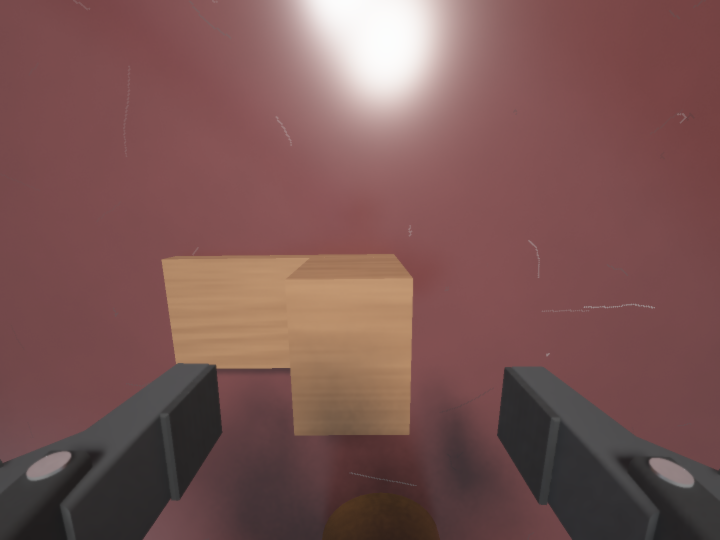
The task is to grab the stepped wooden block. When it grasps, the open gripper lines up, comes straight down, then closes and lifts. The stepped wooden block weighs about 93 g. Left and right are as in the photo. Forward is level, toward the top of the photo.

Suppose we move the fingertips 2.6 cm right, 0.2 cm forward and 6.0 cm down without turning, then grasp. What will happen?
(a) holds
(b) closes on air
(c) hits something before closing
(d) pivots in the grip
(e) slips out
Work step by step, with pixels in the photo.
Open fingertips: (335, 315) and (497, 317)
Their height above the table: 1.1 cm
Way in: a finger hits the stepped wooden block at (323, 389).
Answer: c
